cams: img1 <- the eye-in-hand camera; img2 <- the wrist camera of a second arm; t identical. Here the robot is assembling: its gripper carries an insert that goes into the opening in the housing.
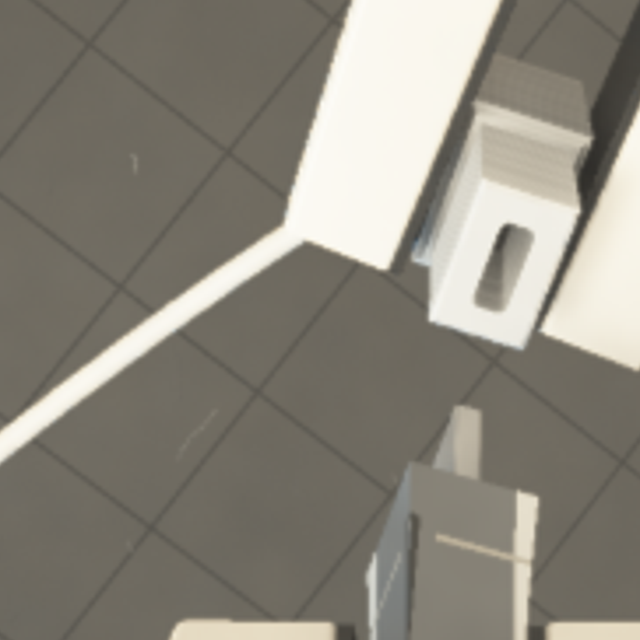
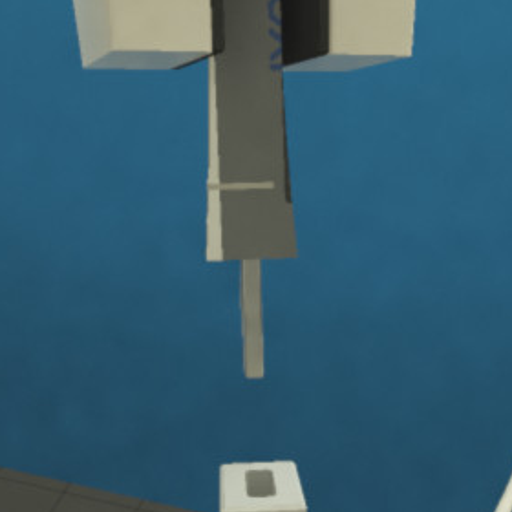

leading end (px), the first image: (454, 441)
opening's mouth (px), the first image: (503, 268)
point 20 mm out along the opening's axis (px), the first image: (508, 387)
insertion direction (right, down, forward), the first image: [0.03, -0.43, 0.90]
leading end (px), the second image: (253, 371)
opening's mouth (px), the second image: (260, 482)
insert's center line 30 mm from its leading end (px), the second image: (244, 87)
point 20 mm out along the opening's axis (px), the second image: (254, 284)
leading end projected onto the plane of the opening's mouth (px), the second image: (255, 447)
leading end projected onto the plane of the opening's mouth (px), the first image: (455, 388)

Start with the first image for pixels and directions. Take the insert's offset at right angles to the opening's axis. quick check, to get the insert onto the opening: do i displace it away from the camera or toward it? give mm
toward the camera, 10.7 mm

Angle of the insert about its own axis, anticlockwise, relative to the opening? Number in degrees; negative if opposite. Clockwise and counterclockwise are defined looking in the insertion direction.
1.0

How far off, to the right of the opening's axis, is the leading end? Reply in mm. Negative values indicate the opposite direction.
-3.9

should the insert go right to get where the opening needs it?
yes

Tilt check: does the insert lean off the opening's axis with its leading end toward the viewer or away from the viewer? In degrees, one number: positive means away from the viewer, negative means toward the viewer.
-1.2

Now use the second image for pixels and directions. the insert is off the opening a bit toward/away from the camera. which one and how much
away, 11.4 mm

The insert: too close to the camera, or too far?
Too far
